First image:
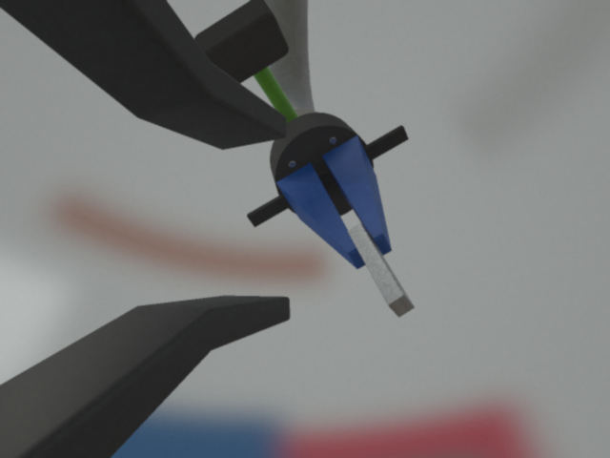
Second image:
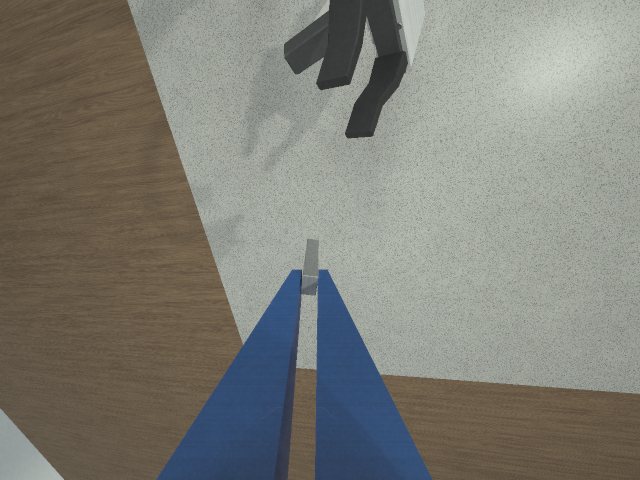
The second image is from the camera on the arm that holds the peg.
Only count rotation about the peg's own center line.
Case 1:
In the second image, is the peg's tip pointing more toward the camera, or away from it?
Away
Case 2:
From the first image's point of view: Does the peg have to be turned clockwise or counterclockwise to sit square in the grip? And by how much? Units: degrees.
8° clockwise
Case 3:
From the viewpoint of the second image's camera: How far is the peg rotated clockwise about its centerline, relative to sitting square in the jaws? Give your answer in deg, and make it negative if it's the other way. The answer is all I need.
+8
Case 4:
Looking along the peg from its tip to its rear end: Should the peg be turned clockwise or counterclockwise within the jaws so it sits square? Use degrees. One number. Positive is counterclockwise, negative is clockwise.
-8
